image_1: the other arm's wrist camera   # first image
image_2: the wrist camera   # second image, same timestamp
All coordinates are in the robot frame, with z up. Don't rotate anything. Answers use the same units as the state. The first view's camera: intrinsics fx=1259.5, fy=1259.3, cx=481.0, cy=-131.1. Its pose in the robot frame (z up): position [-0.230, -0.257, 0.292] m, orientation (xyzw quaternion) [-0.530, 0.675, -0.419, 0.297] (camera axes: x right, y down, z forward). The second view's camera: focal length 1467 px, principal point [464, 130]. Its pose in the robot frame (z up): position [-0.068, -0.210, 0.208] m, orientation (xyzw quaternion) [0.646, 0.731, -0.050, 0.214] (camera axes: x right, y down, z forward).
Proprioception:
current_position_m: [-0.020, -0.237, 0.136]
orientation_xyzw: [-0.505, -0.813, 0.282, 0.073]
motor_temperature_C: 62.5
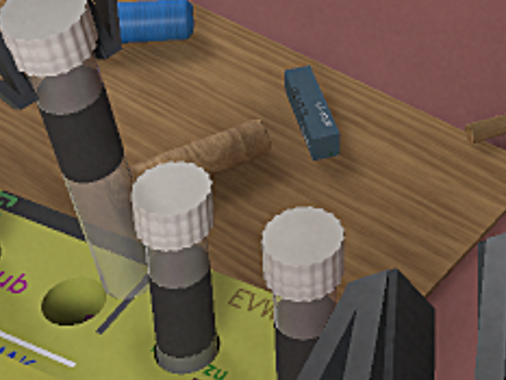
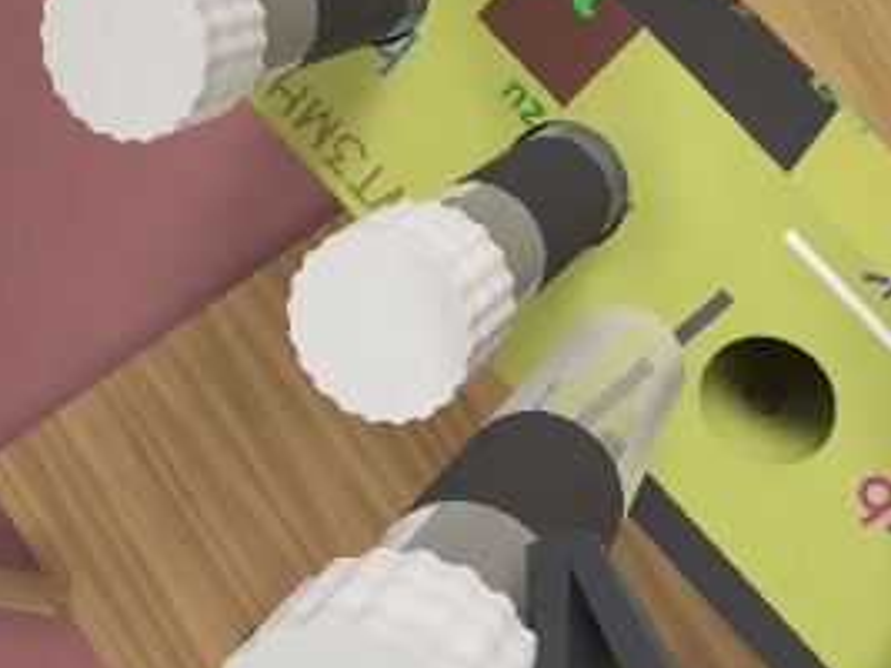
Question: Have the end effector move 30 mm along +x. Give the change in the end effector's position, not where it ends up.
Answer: [0.030, 0.000, 0.000]

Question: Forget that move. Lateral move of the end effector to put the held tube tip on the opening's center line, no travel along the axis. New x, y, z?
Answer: [-0.016, -0.223, 0.136]
